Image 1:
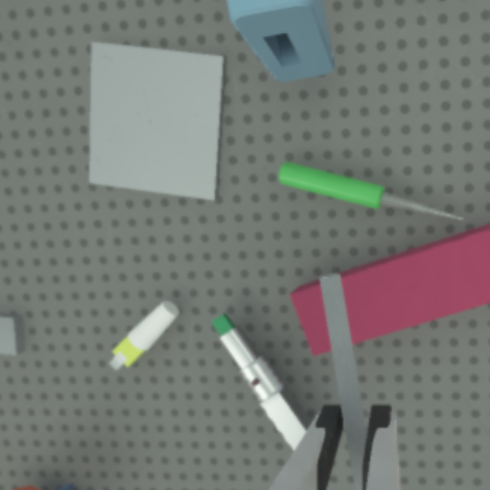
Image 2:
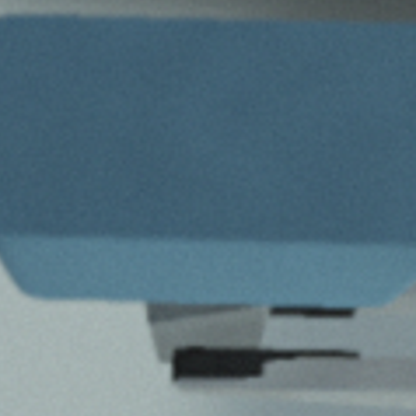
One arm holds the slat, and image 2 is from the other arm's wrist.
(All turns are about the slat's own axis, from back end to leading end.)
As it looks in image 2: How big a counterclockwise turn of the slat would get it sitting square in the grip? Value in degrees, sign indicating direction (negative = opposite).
-10
